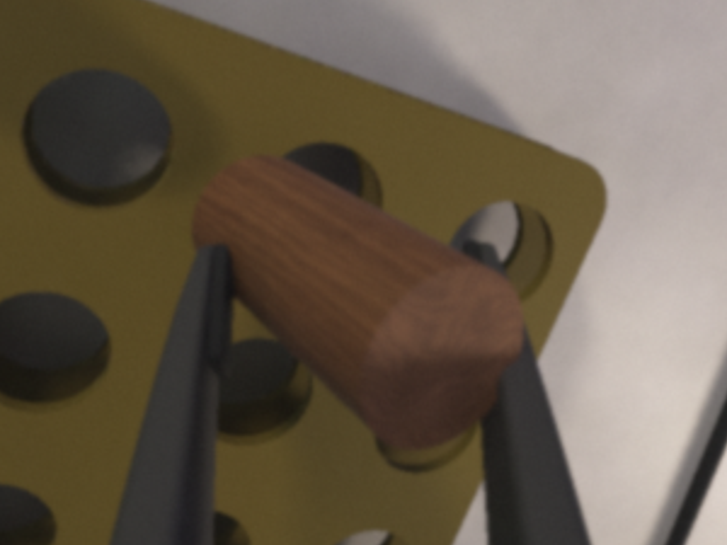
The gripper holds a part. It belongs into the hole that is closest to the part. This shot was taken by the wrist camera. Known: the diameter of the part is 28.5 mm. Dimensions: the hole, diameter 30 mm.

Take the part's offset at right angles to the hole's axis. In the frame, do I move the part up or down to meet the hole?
down
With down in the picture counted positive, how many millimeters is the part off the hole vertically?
-2.2 mm
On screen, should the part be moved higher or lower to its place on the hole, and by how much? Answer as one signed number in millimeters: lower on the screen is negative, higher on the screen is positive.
-2.2 mm
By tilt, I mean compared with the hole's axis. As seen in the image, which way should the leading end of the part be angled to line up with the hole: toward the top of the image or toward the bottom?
bottom
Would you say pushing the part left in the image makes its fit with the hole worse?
Yes
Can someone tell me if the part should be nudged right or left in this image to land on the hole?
It should be nudged right.
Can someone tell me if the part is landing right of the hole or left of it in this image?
It's landing left of it.
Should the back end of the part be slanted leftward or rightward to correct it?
It should be slanted leftward.
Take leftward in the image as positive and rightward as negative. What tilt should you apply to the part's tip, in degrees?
-15.4°
